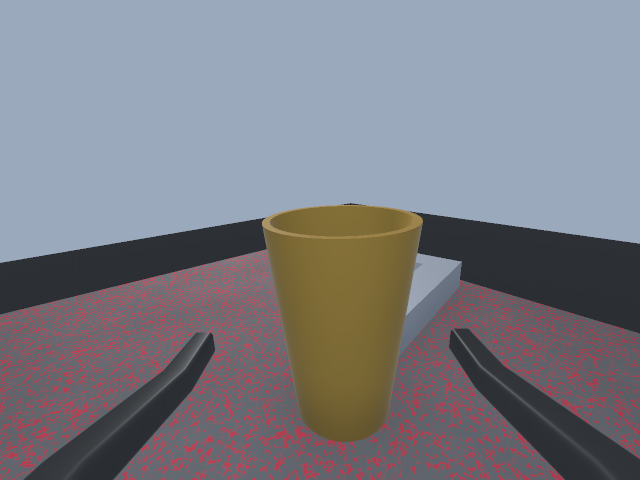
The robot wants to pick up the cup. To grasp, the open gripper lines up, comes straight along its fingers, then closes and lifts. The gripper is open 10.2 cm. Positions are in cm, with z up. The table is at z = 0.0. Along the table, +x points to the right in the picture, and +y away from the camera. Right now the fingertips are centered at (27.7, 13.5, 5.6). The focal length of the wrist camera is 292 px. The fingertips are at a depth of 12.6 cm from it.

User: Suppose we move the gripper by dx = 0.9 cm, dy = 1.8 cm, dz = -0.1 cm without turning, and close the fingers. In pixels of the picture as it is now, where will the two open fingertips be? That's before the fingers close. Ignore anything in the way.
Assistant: (244, 321) and (451, 317)

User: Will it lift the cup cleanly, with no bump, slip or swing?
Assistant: Yes.

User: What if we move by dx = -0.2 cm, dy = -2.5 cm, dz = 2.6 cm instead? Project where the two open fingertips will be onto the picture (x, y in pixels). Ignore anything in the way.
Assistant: (170, 321) and (482, 315)

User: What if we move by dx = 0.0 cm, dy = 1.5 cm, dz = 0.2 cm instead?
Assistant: (224, 320) and (437, 317)
